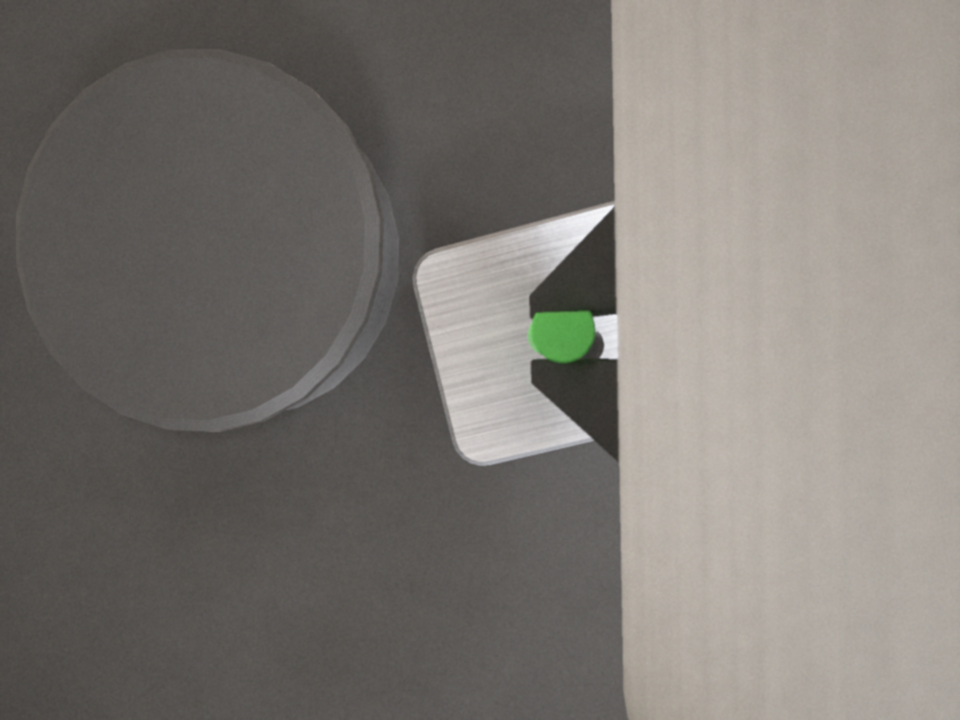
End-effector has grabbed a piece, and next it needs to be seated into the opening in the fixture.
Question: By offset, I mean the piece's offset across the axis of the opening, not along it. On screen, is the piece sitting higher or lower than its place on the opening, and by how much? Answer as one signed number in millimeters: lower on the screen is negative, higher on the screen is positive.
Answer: +2.7 mm
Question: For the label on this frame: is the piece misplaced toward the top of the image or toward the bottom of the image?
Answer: Top
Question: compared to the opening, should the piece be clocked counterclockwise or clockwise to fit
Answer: counterclockwise
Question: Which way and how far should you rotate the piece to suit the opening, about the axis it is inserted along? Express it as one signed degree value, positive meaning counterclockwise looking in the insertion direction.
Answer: +13°
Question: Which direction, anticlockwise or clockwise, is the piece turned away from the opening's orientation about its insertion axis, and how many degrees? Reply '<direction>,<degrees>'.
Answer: clockwise,13
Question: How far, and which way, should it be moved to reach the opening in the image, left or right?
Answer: 12.0 mm right
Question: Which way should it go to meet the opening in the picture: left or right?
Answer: Right
